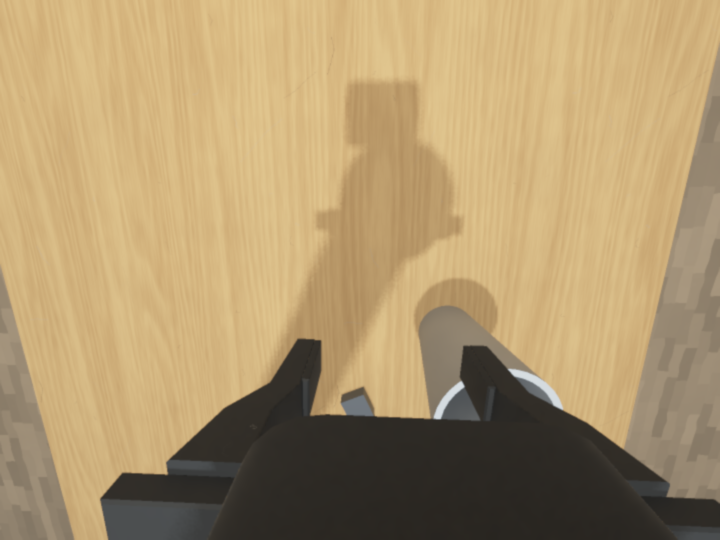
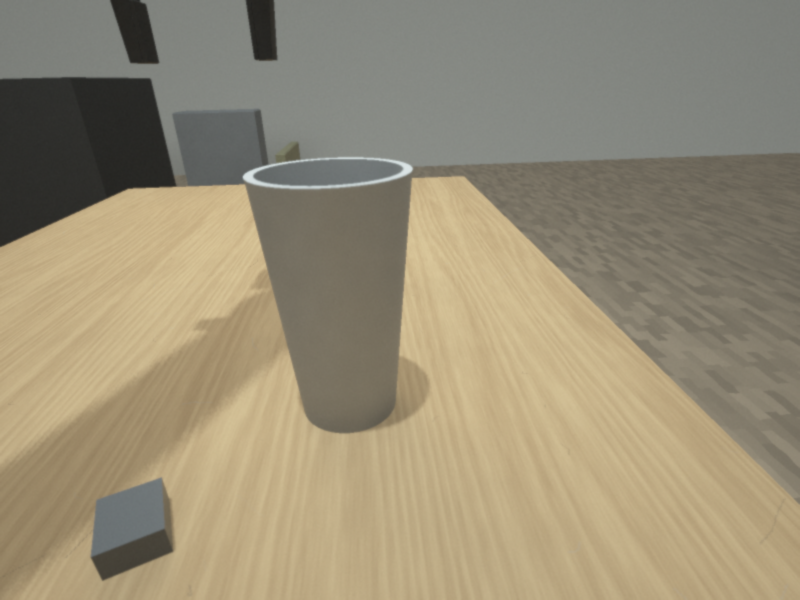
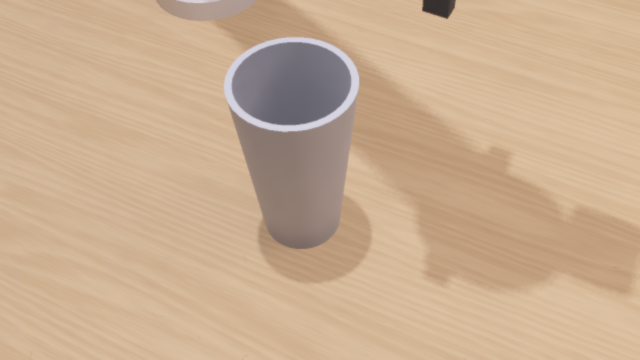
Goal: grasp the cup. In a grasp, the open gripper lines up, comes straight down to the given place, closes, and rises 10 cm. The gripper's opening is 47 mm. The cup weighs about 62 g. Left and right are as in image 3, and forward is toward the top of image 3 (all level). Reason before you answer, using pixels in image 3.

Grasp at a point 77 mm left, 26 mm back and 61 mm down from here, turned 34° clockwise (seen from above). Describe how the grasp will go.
Open fingertips: (254, 130) and (339, 97)
Their height above the table: 92 mm
Way in: a finger hits the cup at (349, 73).
Answer: A finger hits the cup on the way in.
